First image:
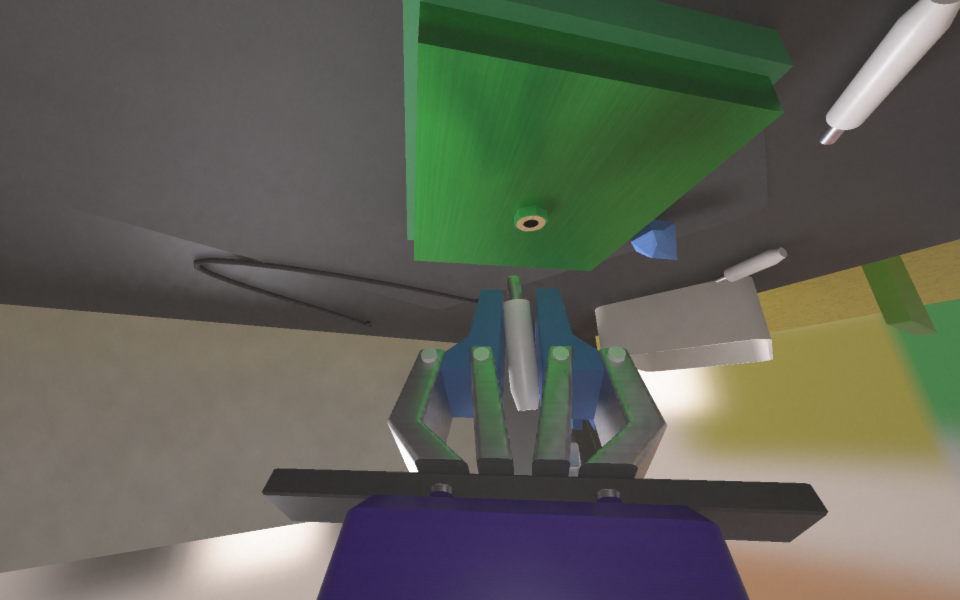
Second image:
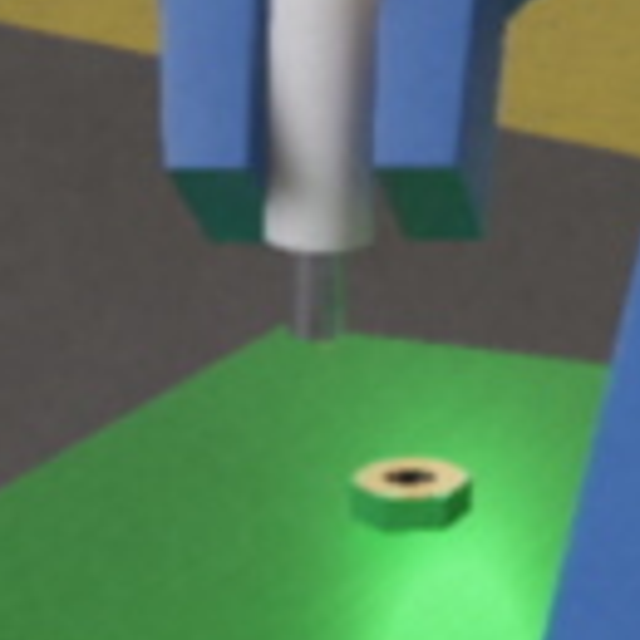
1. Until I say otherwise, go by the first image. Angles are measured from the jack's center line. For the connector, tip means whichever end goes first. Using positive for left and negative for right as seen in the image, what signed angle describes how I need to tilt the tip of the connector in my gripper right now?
-3°
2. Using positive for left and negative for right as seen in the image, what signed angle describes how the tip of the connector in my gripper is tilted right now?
3°
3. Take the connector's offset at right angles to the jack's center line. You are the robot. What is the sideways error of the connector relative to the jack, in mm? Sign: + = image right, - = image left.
-8.6 mm
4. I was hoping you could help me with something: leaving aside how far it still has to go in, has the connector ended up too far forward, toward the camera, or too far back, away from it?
back
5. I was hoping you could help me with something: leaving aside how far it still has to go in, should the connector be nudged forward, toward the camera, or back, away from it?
forward
